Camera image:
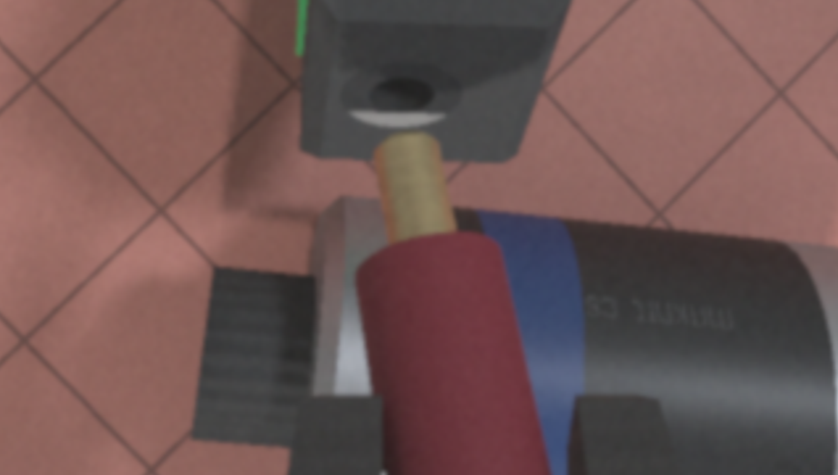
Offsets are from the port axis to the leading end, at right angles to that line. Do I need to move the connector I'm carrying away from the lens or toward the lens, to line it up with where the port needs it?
I need to move it away from the lens.
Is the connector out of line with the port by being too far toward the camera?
Yes
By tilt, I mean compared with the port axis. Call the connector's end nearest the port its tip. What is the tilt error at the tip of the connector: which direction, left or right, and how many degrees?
Left, 8°
